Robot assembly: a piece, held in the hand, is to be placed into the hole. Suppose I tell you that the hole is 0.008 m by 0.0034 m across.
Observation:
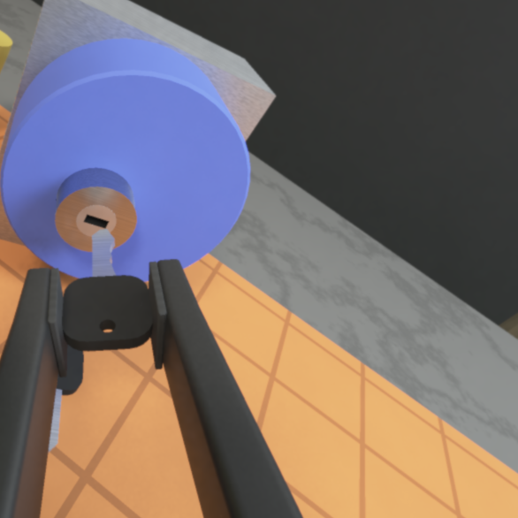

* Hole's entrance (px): [96, 221]
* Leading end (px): [104, 232]
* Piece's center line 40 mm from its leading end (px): [107, 329]
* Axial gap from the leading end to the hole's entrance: 8.2 mm
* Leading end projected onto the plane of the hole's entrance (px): [103, 217]
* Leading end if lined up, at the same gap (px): [97, 237]

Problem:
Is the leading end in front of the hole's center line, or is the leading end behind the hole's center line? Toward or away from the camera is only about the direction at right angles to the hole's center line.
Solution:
In front

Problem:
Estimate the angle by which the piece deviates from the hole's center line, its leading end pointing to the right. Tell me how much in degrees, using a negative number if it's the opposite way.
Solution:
1

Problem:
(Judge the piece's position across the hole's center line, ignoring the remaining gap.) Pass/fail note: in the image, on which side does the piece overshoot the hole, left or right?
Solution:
Right

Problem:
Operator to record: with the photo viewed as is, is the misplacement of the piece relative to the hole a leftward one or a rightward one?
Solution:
Rightward

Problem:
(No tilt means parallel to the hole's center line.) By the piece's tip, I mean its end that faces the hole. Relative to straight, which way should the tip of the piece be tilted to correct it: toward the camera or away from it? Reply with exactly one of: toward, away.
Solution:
toward

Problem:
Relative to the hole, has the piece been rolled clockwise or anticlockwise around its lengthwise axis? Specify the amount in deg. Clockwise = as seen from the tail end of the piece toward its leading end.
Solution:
Anticlockwise, 26 degrees

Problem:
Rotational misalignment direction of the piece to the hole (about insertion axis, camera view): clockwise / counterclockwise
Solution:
counterclockwise
